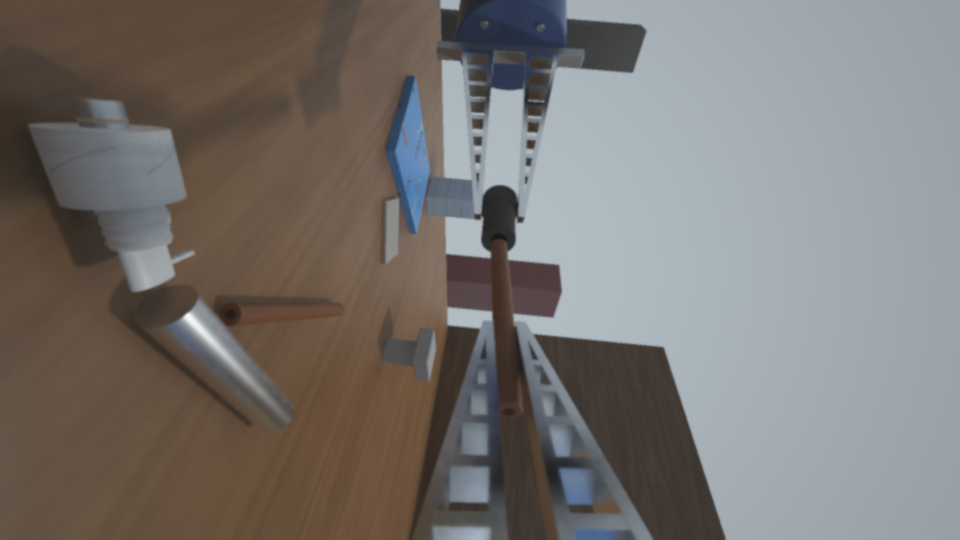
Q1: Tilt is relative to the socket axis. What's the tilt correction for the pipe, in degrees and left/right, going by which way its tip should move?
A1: 3.0° right
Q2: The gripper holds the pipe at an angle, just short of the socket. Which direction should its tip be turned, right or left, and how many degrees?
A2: Right, 3.0 degrees
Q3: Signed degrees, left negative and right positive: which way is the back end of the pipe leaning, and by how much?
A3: +3.0°
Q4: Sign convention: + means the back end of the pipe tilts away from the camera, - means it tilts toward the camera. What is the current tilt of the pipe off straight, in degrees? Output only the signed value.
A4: -6.7
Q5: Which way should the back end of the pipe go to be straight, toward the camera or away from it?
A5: Away from the camera, by 6.7°.
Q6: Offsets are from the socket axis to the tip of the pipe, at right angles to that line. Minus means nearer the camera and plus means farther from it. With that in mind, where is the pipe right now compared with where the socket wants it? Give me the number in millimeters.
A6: -3 mm
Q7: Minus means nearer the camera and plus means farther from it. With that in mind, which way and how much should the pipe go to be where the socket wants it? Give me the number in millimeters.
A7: +3 mm
